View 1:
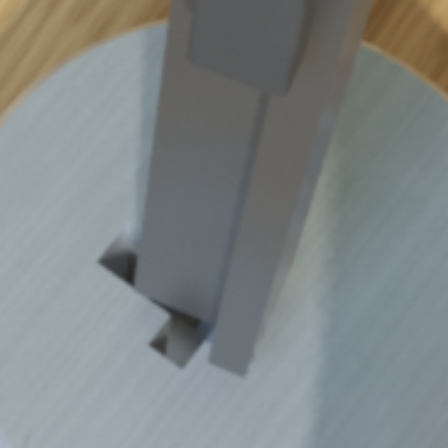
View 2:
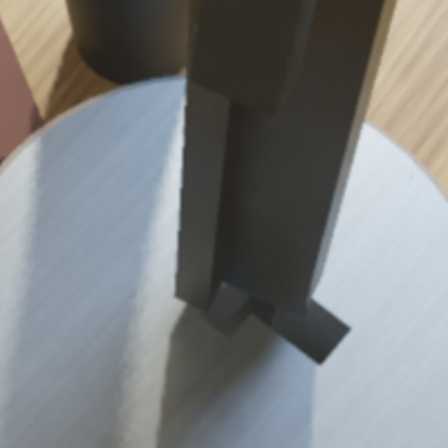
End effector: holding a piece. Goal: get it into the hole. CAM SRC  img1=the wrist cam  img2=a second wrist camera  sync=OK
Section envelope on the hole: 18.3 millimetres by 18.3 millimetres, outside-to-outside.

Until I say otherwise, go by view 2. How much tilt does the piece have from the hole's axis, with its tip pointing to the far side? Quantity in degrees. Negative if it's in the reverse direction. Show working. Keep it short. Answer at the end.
If it were straight, the piece would be seen about 23° from end-on
It's seen about 21° from end-on
Its upper end leans 23 - 21 = 2° to the near side, so its tip points to the far side
So: 2

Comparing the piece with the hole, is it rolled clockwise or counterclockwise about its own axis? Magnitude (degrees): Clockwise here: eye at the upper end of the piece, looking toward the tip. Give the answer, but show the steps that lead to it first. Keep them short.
Across its tip, its midline runs from [206, 252] to [304, 296]
Matched to the hole, that would run from [213, 242] to [297, 306]
So it's rolled about 14° counterclockwise
So: 14 degrees counterclockwise

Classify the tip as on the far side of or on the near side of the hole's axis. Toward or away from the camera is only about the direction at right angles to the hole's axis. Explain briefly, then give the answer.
View 2: tip at [255, 274], hole at [286, 308]
View 1: tip at [205, 297], hole at [167, 279]
Let g be the gap along the axis, d the offset away from view 2's camera, and s the offset to the right in view 2
s ≈ -5.6 mm
In view 2 it looks 3.6 mm out along the axis: 0.37 g + 0.93 d + 0.03 s = 3.6
In view 1 it looks -1.7 mm out along the axis: 0.37 g - 0.92 d + 0.08 s = -1.7
Solving: g = 3.4 mm, d = 2.7 mm
So: Far side

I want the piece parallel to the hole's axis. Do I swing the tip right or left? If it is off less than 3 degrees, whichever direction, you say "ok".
ok
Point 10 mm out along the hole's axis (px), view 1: [170, 250]
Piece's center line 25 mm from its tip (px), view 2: [266, 208]
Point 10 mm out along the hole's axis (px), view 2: [293, 283]
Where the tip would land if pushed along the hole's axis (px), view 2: [253, 282]
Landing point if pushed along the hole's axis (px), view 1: [204, 306]

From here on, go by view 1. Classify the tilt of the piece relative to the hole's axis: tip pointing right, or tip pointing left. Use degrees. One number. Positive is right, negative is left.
-1
